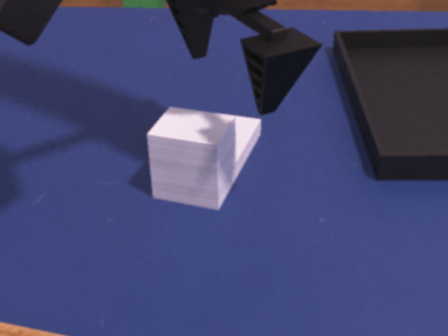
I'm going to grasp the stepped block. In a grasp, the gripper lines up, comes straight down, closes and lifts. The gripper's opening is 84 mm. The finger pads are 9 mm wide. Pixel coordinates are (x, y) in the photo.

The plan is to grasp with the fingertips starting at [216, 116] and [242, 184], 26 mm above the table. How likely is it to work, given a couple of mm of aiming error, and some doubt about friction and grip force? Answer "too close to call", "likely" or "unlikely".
too close to call
